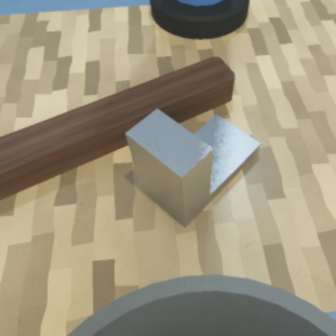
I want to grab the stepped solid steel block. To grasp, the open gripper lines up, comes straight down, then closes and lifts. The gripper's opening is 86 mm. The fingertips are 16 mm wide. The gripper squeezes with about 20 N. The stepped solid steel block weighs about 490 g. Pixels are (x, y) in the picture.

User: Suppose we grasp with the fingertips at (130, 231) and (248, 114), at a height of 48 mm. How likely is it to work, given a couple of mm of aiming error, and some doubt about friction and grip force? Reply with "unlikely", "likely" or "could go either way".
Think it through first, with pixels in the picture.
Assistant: Way in: clear.
The fingers overlap it by 8 mm from their tips.
Width at the pads: 20 mm
Once gripped, the pads press on it head-on.
Weight: about 490 g
Center of mass: (185, 166), 18 mm horizontally from the middle of where it's gripped
The pads can hold that.
Answer: likely
